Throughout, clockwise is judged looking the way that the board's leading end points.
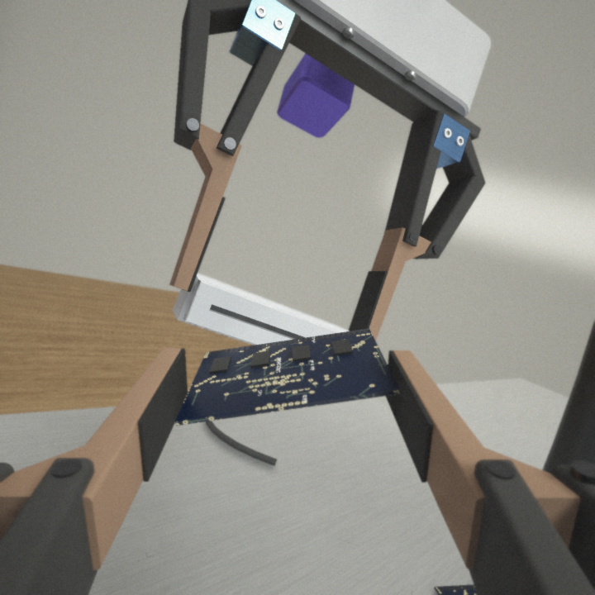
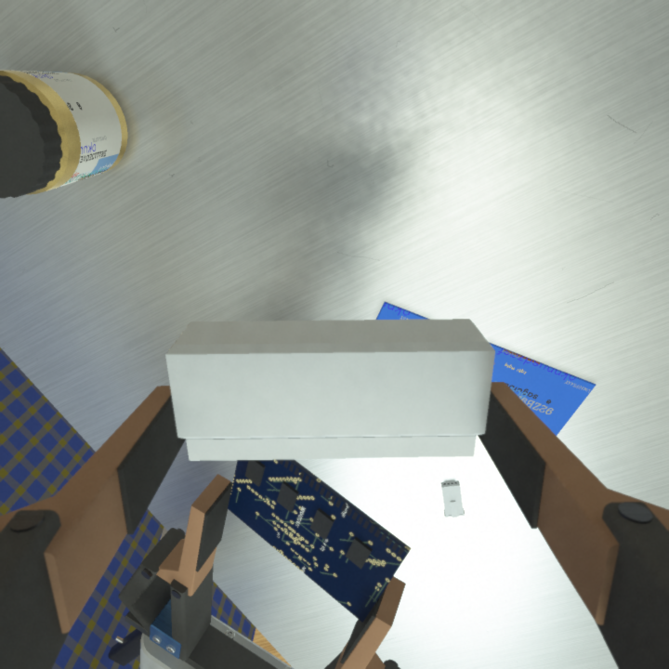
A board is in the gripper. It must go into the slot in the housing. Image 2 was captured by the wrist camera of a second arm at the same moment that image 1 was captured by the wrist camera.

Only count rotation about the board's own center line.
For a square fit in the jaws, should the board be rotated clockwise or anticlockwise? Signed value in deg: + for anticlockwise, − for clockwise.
-10
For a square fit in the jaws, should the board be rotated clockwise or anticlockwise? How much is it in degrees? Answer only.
Clockwise, 10 degrees
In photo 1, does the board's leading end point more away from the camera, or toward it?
Away
